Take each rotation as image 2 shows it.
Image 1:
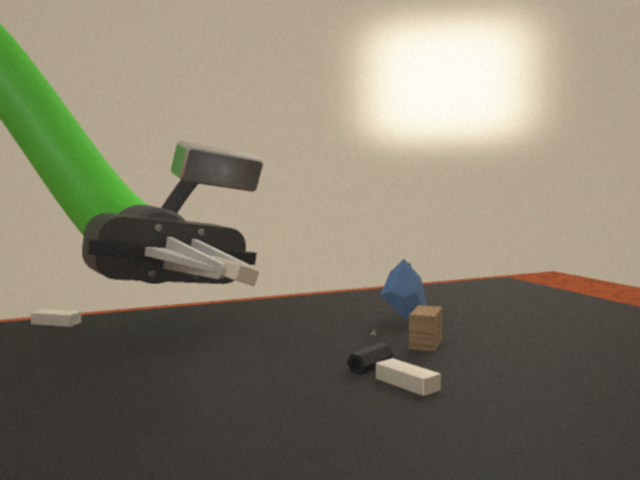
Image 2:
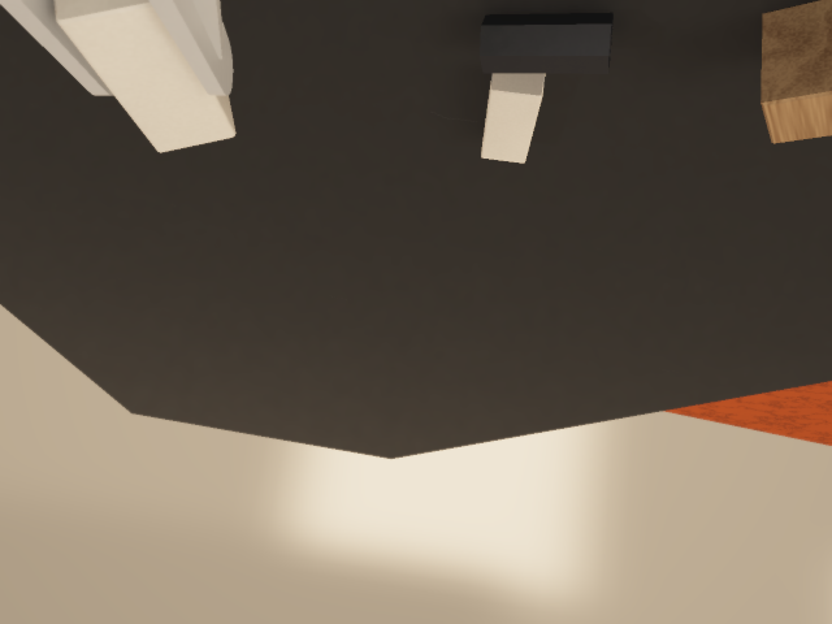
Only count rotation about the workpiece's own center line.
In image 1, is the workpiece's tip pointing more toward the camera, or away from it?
toward
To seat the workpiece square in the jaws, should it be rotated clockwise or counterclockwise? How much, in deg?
clockwise, 13 degrees
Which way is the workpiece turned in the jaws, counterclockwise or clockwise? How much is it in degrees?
counterclockwise, 13 degrees
